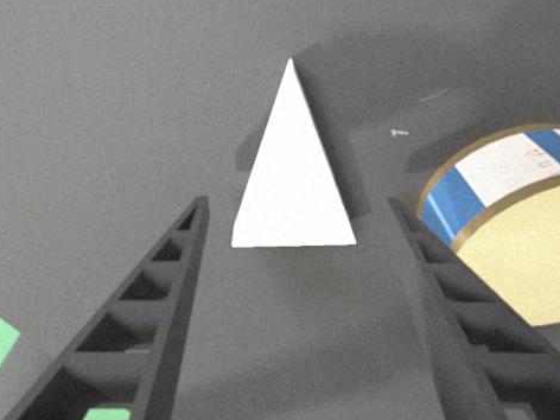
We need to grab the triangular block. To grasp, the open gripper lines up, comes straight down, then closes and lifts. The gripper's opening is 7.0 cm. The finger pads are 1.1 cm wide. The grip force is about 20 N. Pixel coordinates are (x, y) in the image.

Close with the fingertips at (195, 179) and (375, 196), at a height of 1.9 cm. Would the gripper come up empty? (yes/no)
yes
